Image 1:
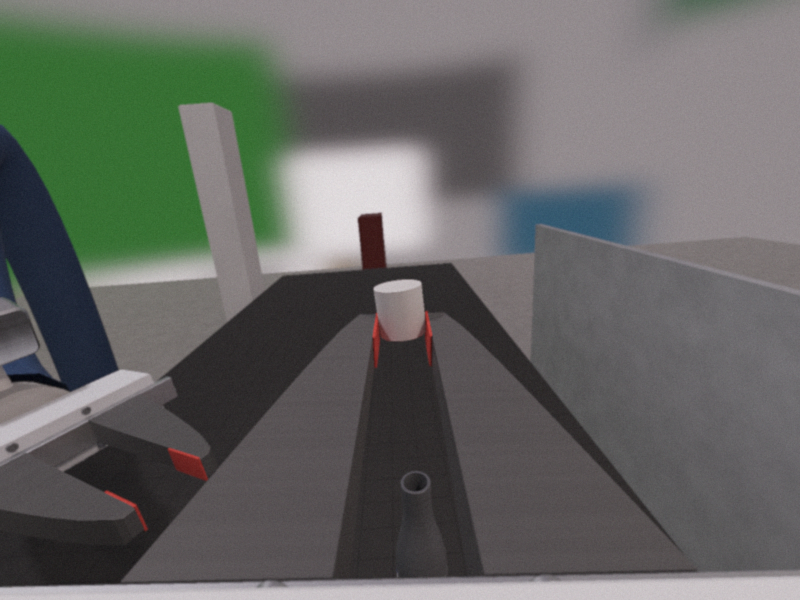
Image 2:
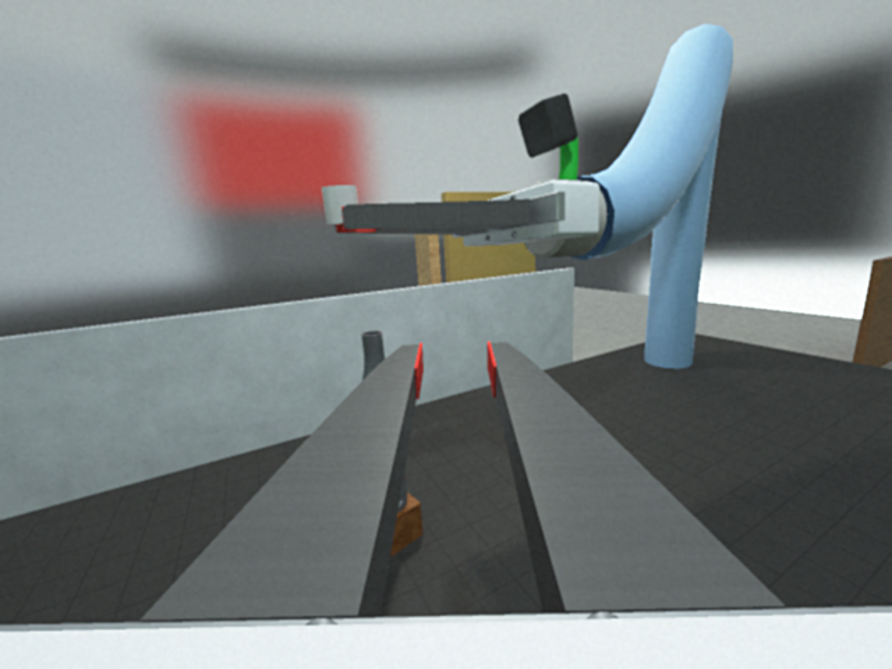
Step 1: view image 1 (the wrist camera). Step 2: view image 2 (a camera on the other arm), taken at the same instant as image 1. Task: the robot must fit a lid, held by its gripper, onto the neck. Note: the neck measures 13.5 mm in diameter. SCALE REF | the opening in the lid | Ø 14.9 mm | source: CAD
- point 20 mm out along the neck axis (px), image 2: (368, 302)
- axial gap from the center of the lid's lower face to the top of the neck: 69 mm

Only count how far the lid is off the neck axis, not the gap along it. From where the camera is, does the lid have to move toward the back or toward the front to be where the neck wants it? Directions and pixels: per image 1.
front
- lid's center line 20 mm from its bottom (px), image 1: (397, 286)
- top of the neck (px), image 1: (415, 481)
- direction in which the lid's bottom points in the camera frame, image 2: [0.06, 0.95, 0.29]
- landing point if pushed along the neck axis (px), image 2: (357, 335)
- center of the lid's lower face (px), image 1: (403, 332)
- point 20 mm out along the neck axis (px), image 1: (412, 444)
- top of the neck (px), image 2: (371, 333)
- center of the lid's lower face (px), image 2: (344, 223)

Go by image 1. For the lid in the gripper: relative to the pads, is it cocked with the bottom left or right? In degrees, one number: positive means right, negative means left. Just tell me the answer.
5.5
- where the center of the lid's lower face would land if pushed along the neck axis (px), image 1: (413, 467)
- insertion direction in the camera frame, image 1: [0.07, 0.95, 0.30]
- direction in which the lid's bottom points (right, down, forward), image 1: [0.12, 0.96, 0.27]

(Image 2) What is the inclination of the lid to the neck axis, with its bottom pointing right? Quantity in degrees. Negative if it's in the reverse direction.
1.1

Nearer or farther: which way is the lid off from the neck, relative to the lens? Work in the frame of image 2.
Nearer

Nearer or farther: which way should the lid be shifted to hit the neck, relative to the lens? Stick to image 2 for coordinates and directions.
Farther
